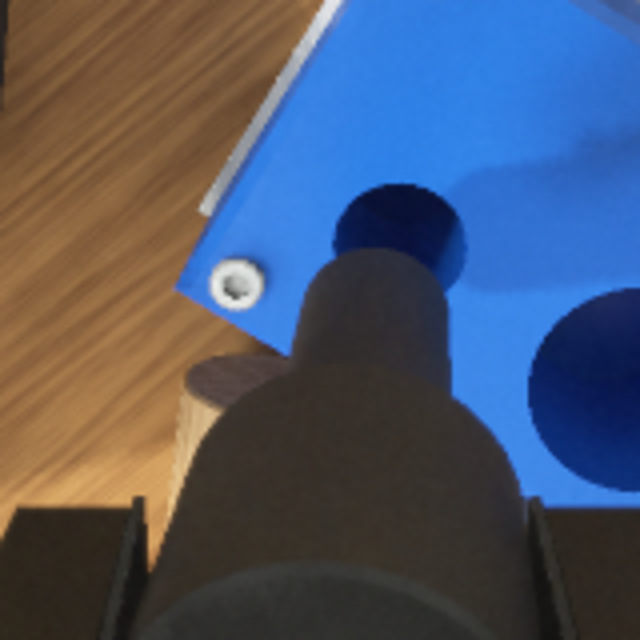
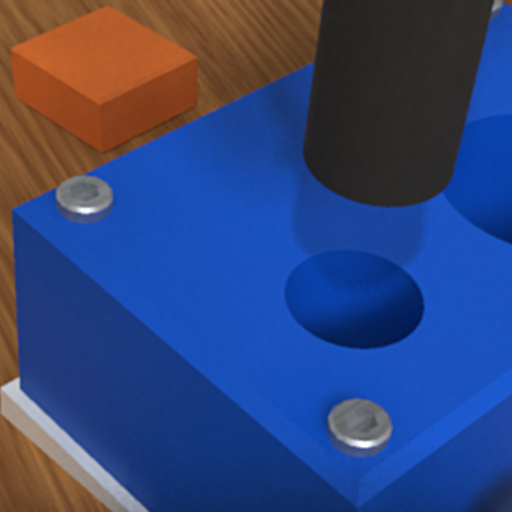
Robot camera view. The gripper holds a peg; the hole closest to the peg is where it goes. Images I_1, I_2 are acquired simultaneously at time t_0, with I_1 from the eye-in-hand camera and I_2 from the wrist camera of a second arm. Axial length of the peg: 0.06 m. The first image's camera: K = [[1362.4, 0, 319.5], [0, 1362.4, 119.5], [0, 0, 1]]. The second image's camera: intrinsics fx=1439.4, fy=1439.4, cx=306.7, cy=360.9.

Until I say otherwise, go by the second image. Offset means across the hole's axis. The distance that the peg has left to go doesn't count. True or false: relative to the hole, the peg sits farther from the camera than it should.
False
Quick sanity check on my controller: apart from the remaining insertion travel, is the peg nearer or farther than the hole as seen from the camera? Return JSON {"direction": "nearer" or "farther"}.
{"direction": "nearer"}
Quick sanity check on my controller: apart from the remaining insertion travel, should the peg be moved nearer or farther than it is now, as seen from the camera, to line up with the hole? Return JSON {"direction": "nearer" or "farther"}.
{"direction": "farther"}
